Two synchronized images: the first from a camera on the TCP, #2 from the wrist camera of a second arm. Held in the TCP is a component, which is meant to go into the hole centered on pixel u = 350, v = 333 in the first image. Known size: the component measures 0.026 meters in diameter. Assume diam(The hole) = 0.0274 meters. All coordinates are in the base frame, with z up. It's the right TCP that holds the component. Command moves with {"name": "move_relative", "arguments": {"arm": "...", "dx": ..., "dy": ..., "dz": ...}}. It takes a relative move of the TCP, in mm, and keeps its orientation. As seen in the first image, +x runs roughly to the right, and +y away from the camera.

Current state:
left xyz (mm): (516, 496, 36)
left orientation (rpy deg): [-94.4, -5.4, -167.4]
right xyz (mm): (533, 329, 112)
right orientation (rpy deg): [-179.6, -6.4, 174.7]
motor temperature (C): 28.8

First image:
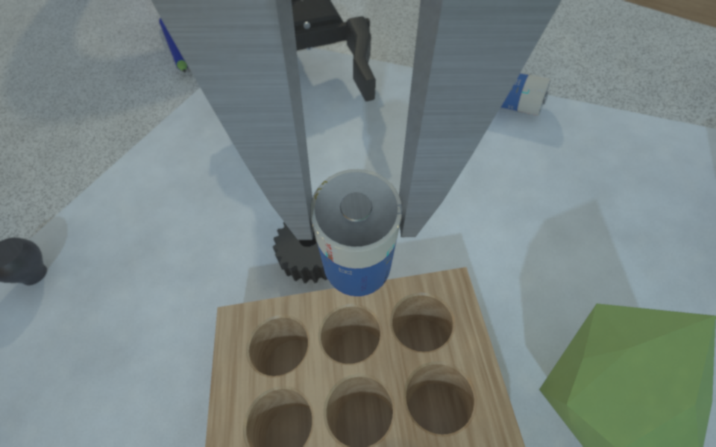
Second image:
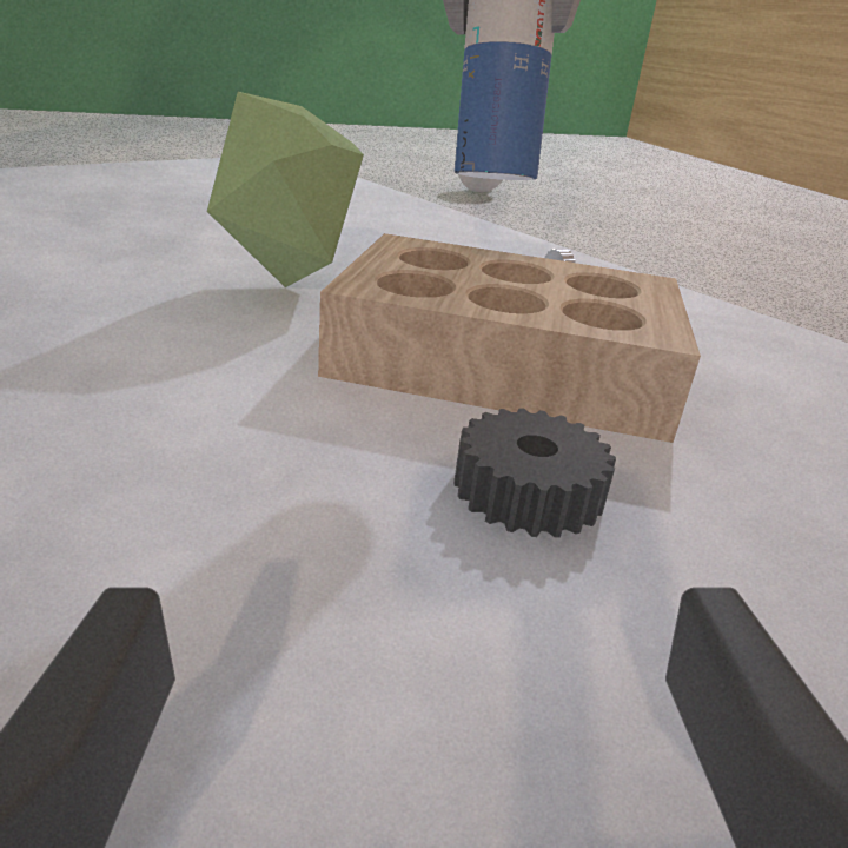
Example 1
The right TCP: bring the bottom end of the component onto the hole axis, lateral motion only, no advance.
{"name": "move_relative", "arguments": {"arm": "right", "dx": -9, "dy": -10, "dz": 0}}

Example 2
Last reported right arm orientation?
[-179.6, -6.4, 174.7]
